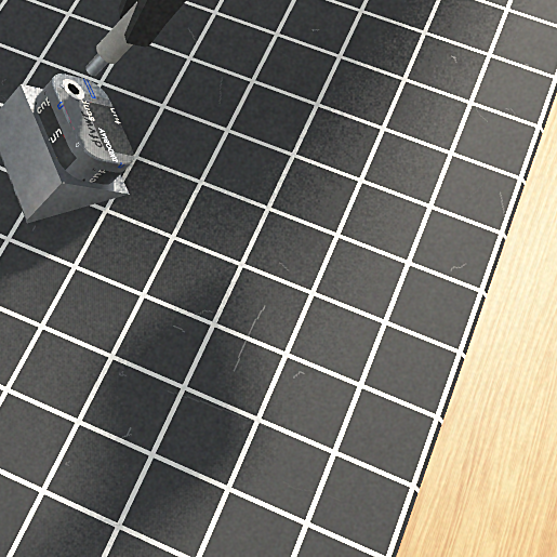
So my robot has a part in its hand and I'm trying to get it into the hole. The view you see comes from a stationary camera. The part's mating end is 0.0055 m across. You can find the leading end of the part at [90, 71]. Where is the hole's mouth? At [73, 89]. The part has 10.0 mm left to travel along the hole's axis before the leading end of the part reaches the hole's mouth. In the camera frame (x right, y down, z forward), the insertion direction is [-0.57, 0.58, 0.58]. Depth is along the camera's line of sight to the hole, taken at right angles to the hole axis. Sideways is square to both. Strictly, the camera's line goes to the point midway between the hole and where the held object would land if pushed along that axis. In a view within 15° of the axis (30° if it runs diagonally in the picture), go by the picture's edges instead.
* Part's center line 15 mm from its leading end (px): [112, 47]
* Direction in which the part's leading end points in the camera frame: [-0.57, 0.55, 0.61]
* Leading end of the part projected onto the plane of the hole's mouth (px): [75, 88]
